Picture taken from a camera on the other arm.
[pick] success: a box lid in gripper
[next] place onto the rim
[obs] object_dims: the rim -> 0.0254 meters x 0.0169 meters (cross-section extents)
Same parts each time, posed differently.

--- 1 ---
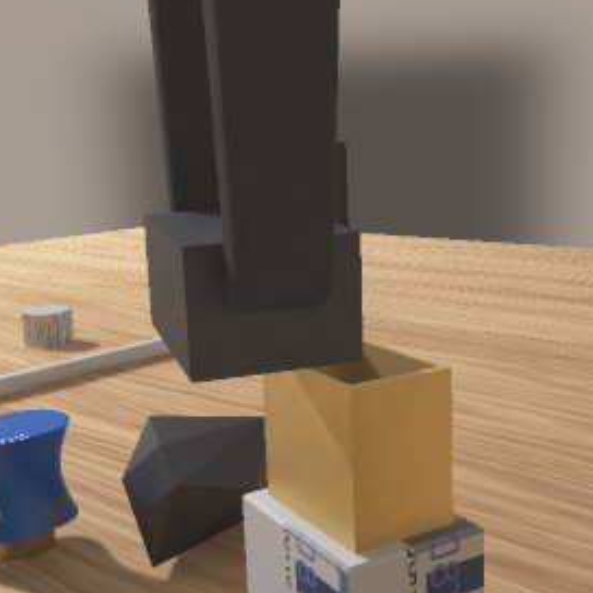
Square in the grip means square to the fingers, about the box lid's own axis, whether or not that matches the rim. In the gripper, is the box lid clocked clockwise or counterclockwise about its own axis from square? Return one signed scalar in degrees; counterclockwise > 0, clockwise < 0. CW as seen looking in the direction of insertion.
0
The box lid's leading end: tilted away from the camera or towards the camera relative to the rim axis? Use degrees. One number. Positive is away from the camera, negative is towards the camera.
2
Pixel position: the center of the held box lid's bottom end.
(248, 342)
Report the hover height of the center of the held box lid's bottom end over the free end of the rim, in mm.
5.3

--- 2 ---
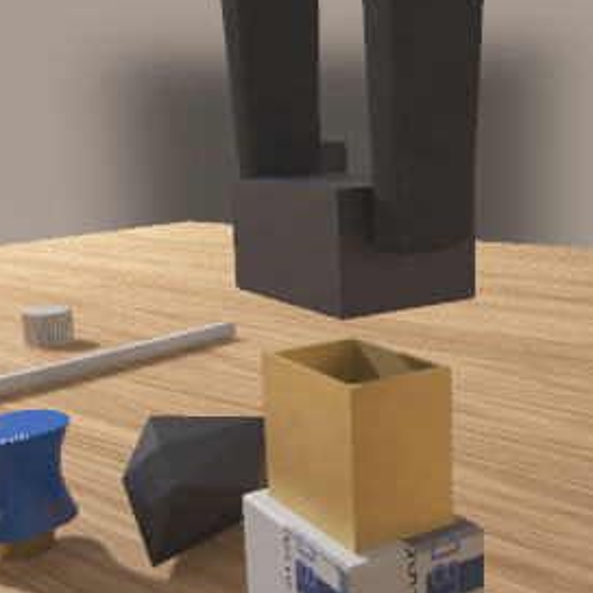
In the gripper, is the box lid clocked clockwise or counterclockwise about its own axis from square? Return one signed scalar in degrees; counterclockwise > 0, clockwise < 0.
0
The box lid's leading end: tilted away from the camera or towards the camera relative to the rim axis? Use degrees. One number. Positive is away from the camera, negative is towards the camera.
0
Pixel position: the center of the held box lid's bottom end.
(349, 293)
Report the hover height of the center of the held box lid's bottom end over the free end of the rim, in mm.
9.8

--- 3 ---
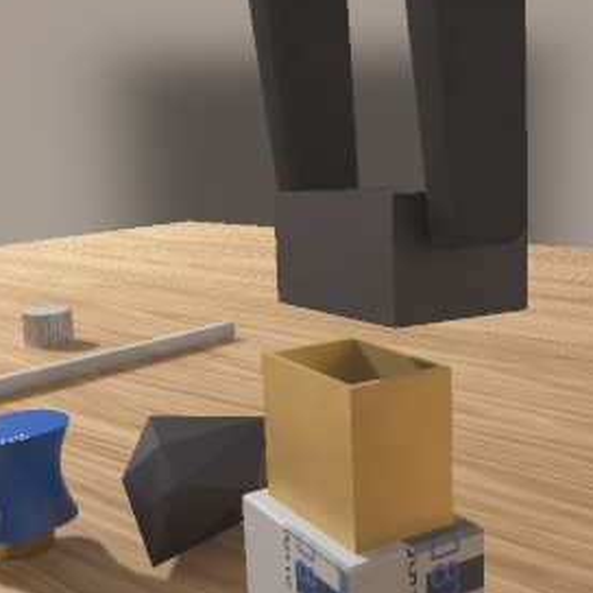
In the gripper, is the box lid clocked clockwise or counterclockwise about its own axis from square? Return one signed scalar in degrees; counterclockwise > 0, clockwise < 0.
0
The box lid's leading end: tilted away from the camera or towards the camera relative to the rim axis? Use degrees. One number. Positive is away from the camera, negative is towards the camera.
-3
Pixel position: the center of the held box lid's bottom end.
(395, 306)
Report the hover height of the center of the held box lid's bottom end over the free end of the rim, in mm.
8.3
